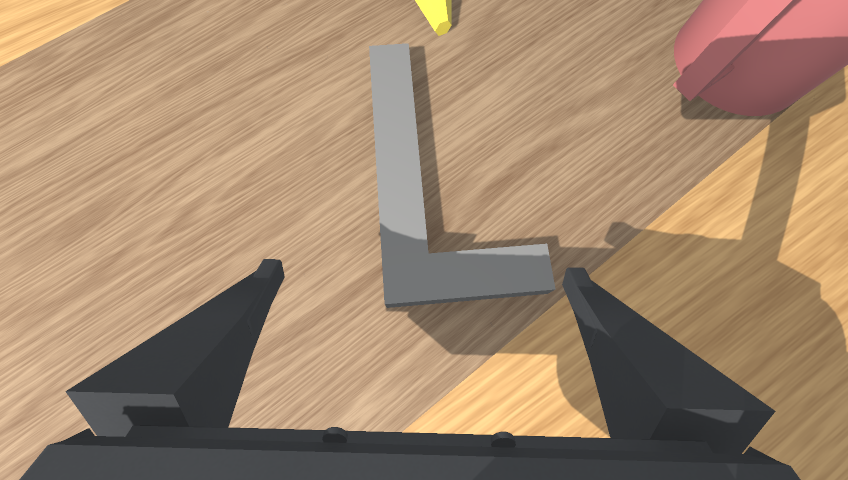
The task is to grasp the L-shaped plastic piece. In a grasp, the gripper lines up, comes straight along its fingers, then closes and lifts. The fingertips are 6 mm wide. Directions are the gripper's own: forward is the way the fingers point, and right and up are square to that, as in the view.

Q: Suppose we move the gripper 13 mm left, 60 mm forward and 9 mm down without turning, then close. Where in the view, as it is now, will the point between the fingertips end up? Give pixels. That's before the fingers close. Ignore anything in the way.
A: (399, 212)

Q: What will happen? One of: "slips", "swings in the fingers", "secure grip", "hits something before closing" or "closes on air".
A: secure grip
